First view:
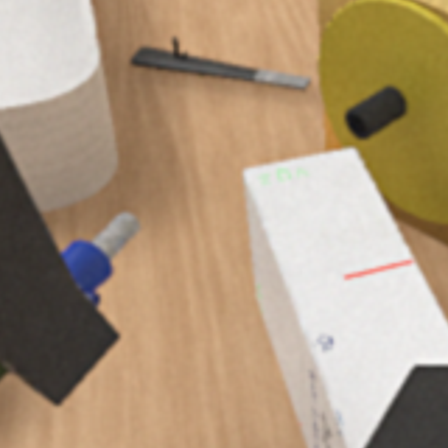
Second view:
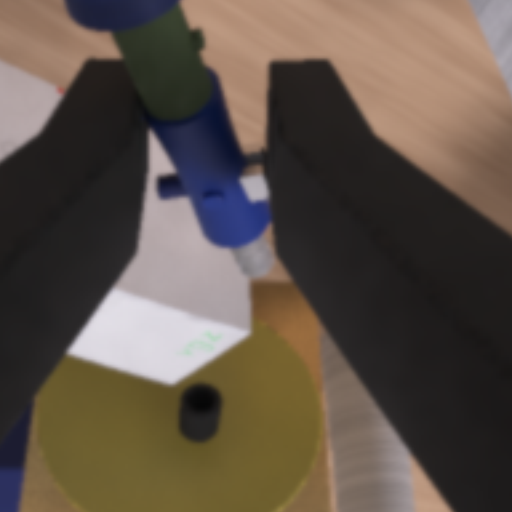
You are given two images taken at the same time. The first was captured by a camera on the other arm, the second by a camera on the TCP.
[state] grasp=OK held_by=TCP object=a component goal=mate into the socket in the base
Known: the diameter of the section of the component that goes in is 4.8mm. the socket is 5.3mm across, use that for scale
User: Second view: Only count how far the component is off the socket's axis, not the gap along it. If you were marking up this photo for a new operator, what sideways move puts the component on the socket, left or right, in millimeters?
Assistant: Left, 6 mm

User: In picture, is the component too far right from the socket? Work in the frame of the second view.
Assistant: Yes

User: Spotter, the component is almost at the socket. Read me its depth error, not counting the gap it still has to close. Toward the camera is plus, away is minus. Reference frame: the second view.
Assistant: +4 mm

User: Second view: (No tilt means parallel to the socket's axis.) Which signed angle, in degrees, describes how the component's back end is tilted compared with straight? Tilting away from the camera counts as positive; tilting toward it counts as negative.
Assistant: -4°

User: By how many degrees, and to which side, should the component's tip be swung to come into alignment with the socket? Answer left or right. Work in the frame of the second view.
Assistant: 18 degrees, left

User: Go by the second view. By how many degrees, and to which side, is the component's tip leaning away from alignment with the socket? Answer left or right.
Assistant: 18 degrees, right

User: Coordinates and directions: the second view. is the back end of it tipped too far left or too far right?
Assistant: left
